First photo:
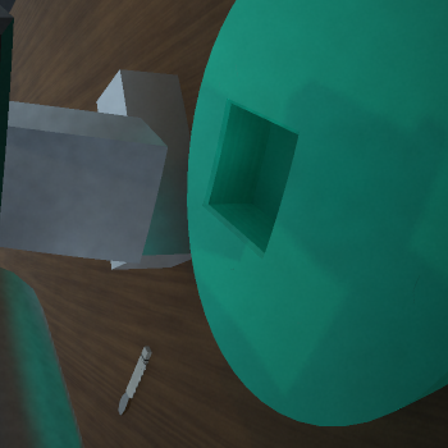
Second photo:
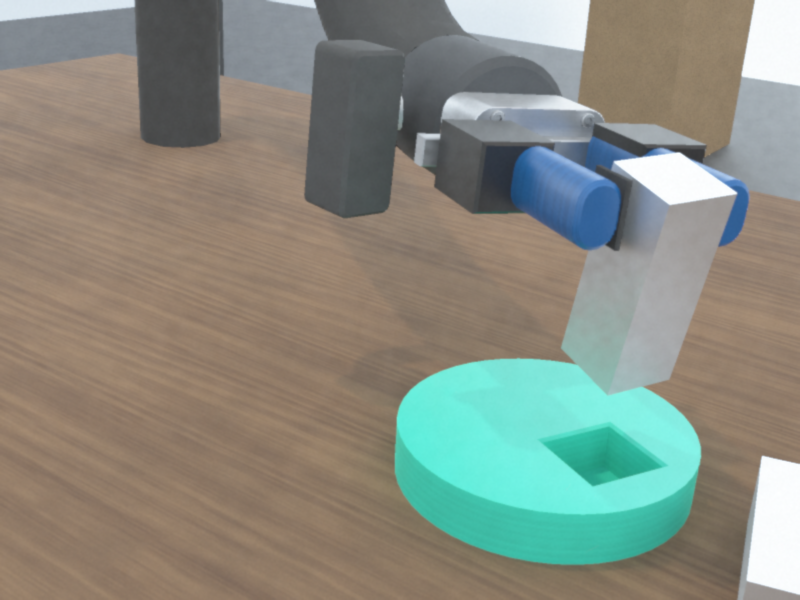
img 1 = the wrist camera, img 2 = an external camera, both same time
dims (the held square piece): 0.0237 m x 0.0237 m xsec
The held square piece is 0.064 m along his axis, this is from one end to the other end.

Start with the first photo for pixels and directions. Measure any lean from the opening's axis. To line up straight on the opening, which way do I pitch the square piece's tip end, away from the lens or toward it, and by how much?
Away from the lens, 11°

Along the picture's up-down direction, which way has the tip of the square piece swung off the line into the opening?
Downward

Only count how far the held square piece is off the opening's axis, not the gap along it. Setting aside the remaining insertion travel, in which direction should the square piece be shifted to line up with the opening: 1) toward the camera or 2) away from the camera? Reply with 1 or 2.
2

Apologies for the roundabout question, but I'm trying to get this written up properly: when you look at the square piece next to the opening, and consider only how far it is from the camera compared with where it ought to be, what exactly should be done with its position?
Move it farther from the camera

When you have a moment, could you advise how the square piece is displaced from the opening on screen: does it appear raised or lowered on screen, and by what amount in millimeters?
Lowered, 3 mm
